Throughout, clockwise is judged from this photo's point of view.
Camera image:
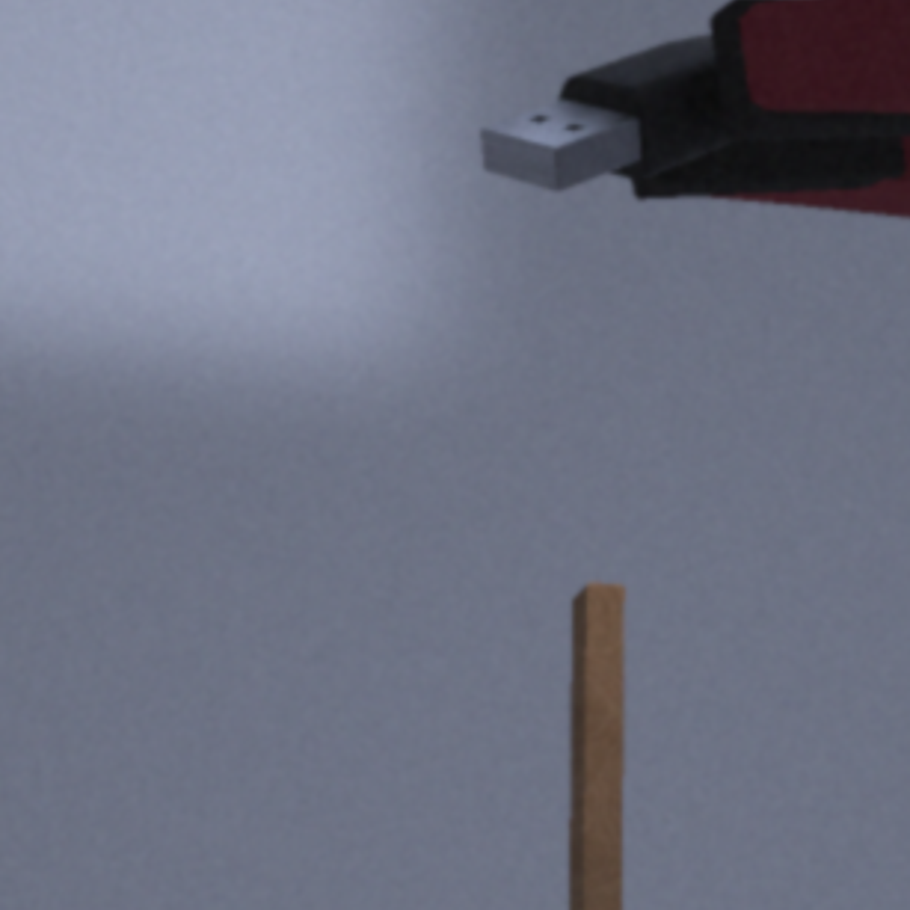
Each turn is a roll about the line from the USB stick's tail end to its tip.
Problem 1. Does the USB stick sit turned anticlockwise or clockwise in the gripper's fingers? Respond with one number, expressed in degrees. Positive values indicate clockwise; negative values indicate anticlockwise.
31
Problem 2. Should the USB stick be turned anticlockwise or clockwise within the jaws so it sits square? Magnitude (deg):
Anticlockwise, 31°
